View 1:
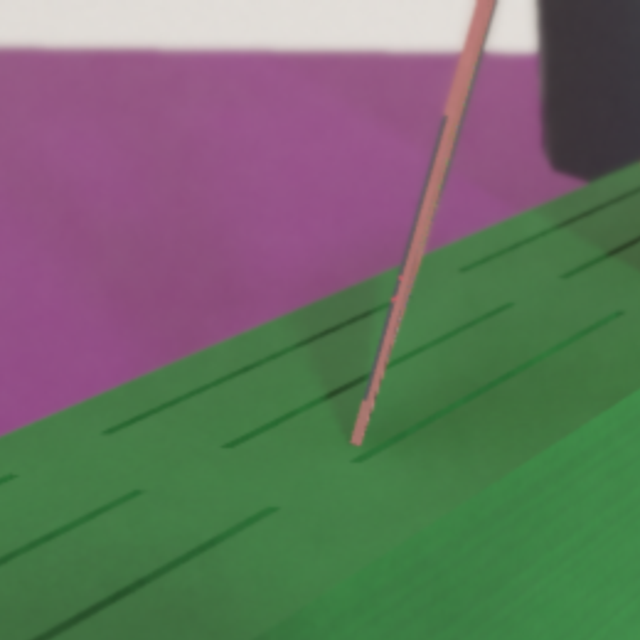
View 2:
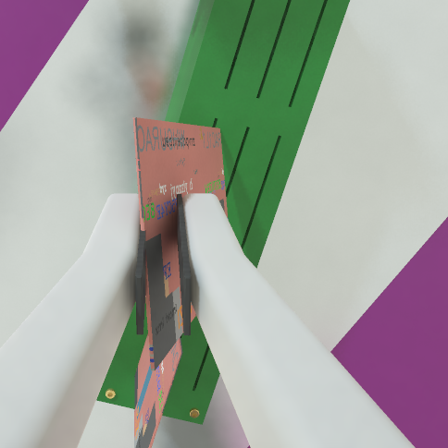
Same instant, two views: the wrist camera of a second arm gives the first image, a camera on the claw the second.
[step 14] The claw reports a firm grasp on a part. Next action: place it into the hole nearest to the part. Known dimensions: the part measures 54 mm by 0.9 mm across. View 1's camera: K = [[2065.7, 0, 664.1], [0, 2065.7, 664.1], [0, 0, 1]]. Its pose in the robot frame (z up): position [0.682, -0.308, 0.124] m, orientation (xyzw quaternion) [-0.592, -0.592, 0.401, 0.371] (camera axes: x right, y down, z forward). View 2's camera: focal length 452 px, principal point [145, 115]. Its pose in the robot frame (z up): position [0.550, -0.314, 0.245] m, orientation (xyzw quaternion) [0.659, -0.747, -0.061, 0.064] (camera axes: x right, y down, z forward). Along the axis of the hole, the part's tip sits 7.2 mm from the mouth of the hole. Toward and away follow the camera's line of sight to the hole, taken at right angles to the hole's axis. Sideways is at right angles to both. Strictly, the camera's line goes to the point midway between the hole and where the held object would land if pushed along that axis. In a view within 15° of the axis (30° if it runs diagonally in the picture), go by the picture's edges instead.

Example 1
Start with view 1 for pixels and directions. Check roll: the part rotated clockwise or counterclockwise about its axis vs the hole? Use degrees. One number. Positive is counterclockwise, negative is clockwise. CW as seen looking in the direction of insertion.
23
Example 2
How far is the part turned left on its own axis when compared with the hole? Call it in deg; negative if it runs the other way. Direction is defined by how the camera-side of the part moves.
-23
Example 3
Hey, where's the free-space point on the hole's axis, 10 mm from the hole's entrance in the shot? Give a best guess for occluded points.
[375, 267]
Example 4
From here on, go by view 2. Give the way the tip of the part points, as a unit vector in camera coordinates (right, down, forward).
[0.37, 0.05, 0.93]
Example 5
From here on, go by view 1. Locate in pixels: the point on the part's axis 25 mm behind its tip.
[470, 65]
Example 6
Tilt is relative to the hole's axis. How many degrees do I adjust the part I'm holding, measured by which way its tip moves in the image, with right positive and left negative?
18°
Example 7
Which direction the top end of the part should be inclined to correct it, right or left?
It should be inclined to the left.
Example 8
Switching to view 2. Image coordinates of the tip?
[225, 196]
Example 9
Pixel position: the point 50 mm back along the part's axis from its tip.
[189, 216]
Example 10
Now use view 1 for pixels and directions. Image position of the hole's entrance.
[384, 367]
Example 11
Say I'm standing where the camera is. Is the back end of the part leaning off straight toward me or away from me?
Toward
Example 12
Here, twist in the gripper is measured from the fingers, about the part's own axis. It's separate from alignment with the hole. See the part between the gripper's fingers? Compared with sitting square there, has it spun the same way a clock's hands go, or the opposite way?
It has spun the opposite way to a clock's hands, by 4°.
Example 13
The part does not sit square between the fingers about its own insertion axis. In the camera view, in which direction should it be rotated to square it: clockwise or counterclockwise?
Clockwise
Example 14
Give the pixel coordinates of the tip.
[404, 295]
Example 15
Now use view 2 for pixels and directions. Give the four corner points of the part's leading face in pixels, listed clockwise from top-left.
[218, 132], [220, 131], [231, 263], [229, 263]
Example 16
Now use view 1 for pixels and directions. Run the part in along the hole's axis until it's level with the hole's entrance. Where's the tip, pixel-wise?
[410, 366]
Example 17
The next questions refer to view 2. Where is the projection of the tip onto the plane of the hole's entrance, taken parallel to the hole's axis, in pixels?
[221, 190]
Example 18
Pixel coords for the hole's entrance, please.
[228, 189]
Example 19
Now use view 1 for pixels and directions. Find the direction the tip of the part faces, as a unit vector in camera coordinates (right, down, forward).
[-0.32, 0.72, 0.61]
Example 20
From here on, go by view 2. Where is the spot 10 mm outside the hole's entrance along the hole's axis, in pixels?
[233, 198]
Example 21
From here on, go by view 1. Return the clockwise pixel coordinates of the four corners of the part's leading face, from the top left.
[438, 177], [446, 179], [362, 439], [352, 436]
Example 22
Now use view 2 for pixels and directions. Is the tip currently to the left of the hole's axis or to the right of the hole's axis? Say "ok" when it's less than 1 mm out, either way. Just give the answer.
Left
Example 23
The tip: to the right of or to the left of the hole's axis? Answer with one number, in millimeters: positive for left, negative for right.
2
